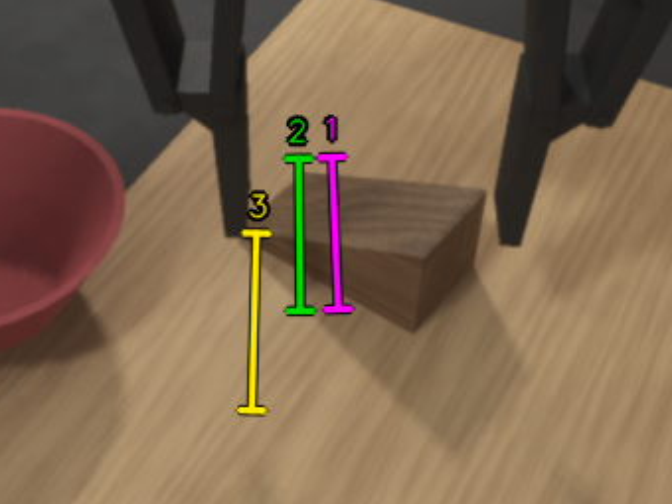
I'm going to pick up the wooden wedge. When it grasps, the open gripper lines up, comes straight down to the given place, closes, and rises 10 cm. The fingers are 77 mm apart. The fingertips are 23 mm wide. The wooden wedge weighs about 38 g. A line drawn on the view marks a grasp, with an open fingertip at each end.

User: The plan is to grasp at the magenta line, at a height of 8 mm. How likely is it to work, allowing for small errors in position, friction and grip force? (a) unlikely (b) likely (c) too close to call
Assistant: a
